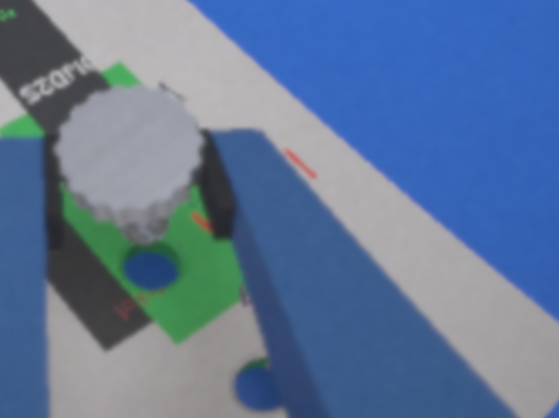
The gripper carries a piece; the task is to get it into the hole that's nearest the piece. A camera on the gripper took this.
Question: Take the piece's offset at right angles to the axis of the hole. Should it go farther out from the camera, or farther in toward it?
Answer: Farther in toward the camera, 2.5 mm.
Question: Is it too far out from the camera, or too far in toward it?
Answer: Too far out from the camera, 2.5 mm.
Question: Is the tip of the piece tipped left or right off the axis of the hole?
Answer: Right
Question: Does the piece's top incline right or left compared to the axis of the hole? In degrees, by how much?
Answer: Left, 7°
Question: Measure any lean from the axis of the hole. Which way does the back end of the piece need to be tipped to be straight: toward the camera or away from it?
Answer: The back end needs to be tipped away from the camera.
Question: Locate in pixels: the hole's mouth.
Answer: (152, 262)
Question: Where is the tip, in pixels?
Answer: (143, 223)
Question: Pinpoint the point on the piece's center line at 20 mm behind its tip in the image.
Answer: (130, 152)
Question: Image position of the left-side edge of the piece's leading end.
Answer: (119, 220)
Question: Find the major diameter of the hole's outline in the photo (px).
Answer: 59 px
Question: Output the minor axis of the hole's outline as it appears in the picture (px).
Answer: 50 px
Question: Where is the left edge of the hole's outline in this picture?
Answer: (123, 257)
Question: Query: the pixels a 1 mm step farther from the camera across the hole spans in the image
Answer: 7.2
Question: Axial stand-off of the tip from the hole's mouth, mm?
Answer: 5.5 mm
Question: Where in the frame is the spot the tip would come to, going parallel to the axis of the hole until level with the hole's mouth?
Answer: (140, 242)
